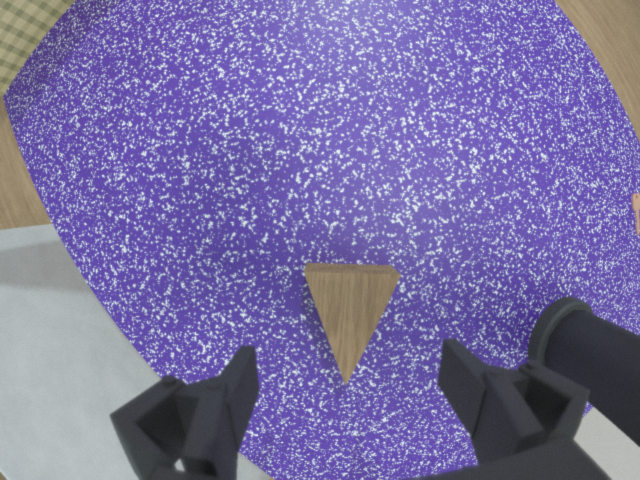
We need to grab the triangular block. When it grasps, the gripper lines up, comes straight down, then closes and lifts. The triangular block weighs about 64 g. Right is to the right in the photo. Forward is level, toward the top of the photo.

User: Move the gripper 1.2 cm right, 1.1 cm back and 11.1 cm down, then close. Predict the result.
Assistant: It's held firmly, and lifts cleanly.

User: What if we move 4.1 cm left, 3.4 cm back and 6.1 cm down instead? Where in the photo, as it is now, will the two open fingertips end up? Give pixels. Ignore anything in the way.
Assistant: (216, 362) and (333, 366)

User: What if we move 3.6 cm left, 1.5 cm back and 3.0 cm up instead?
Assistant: (152, 430) and (358, 447)

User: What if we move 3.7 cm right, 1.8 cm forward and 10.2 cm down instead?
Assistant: (338, 271) and (439, 268)

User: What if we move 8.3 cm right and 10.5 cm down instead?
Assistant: (401, 294) and (488, 288)

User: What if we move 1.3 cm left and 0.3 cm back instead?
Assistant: (227, 373) and (410, 371)

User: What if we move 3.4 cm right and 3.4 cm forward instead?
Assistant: (346, 288) and (521, 278)

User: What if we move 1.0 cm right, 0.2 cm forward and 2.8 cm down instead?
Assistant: (289, 338) and (439, 331)
